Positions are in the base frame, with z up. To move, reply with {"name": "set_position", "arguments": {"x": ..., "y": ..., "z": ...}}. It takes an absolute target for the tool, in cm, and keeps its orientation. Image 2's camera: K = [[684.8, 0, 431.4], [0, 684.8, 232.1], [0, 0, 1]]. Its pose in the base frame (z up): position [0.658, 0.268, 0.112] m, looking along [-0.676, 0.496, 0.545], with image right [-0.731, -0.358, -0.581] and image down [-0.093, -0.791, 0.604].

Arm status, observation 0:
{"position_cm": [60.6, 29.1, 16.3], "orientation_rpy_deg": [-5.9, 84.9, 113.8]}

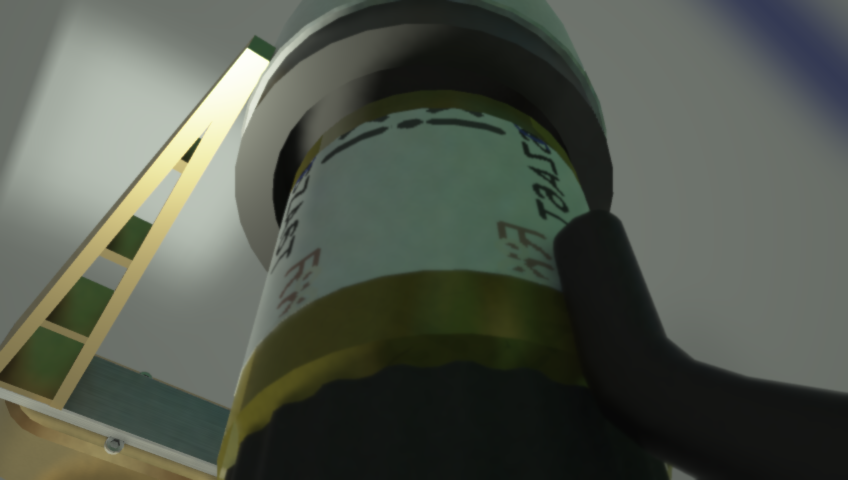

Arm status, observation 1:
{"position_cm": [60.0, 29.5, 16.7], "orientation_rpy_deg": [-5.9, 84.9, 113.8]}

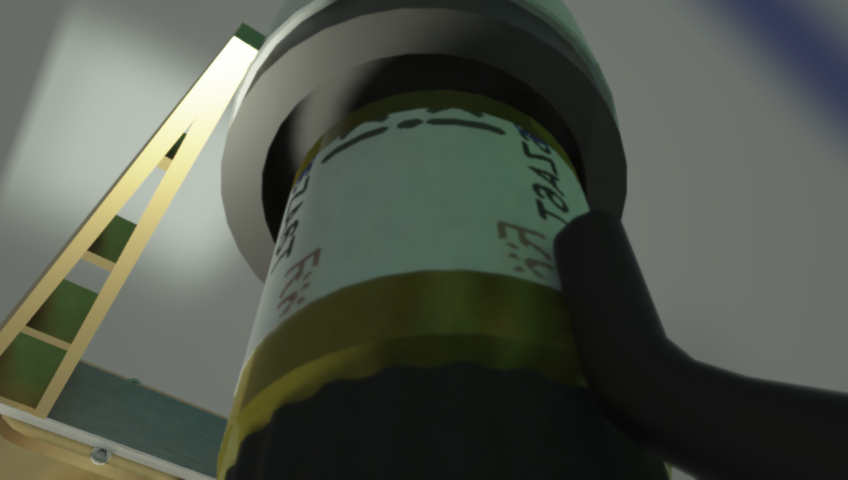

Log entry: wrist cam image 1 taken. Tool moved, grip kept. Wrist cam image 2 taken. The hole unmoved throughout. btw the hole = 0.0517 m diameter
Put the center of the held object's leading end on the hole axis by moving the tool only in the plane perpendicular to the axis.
{"name": "set_position", "arguments": {"x": 60.2, "y": 29.6, "z": 16.7}}
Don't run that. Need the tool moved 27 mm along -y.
{"name": "set_position", "arguments": {"x": 60.0, "y": 26.8, "z": 16.7}}
